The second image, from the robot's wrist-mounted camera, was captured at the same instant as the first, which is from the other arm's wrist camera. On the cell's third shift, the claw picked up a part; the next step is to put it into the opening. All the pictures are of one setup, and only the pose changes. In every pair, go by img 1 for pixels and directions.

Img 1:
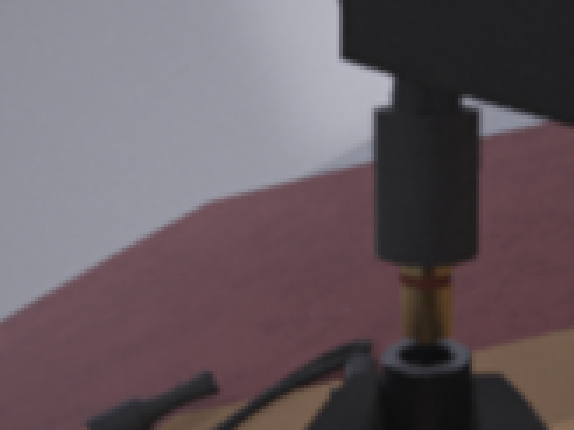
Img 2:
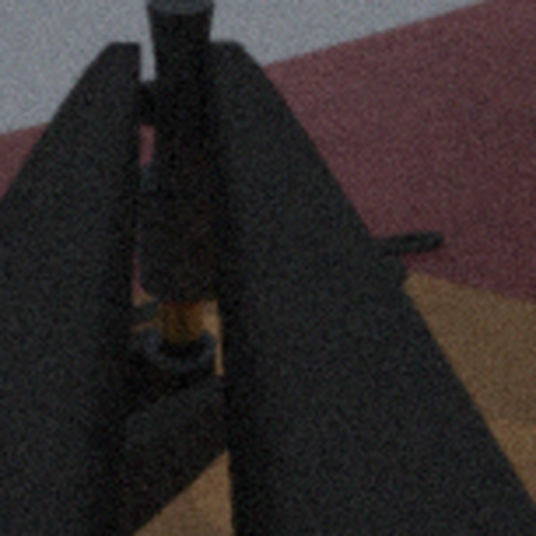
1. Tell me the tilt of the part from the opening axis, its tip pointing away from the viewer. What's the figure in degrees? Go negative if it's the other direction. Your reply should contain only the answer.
0

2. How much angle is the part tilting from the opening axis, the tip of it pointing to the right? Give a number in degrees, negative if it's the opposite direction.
0

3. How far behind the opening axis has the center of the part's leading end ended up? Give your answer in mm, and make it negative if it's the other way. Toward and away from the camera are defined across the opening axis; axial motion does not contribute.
0.0

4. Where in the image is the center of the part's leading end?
x=426, y=333

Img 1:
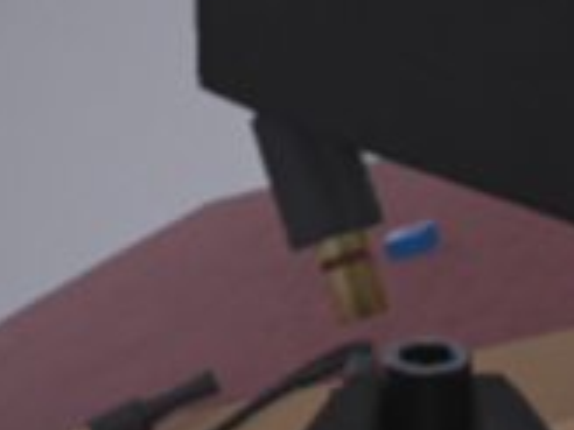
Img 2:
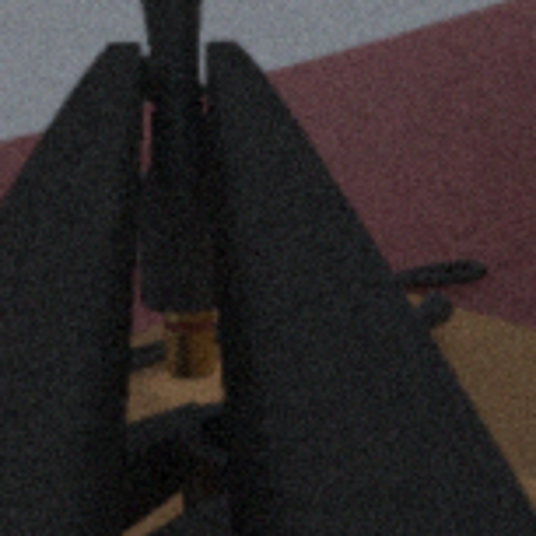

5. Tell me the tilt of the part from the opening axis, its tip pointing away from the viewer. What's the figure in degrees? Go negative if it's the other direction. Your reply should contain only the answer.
-15

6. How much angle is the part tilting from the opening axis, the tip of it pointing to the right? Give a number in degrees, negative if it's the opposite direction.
17

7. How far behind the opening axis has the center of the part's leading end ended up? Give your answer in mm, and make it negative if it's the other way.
2.6

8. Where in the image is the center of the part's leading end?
x=364, y=316

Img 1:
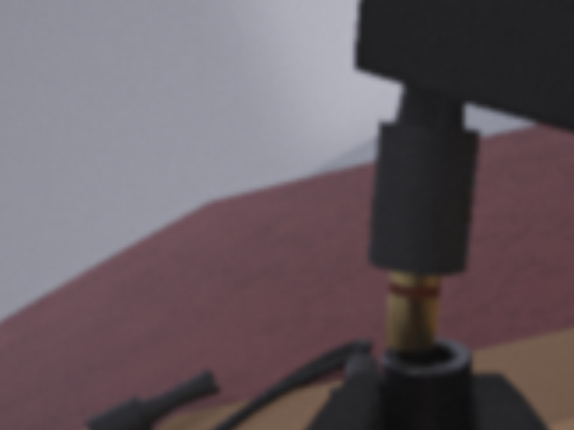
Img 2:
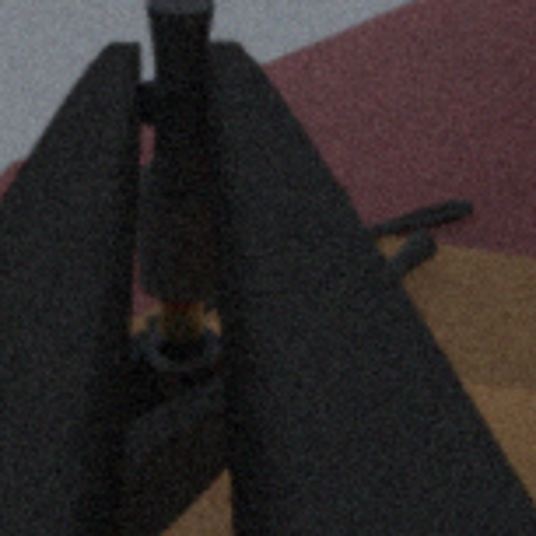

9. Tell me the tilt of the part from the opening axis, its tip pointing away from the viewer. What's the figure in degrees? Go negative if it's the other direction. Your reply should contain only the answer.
-5

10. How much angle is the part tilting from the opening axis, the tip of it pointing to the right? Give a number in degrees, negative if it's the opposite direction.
-5

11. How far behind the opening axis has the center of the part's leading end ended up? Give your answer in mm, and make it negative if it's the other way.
2.5

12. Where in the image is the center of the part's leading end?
x=409, y=344

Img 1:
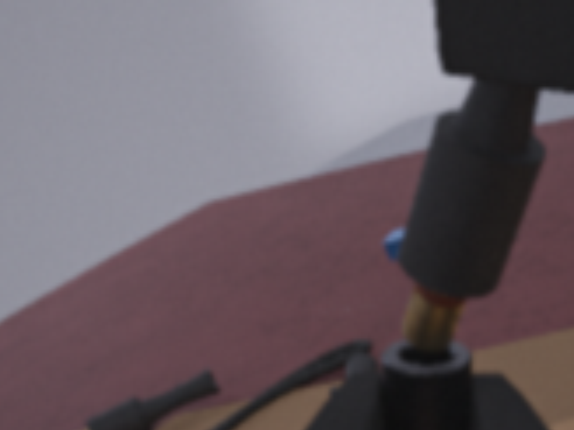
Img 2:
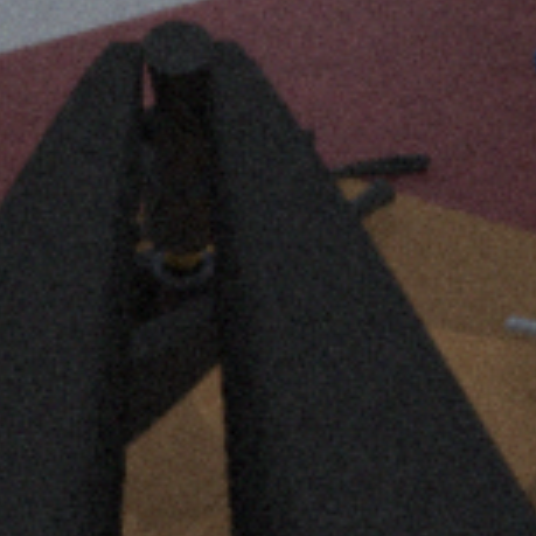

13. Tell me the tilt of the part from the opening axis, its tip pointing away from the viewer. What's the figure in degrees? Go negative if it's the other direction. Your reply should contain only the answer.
15

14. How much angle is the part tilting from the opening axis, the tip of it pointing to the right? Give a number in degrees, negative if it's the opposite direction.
-14

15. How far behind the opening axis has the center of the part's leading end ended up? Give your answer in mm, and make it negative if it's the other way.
0.0

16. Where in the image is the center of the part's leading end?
x=426, y=335
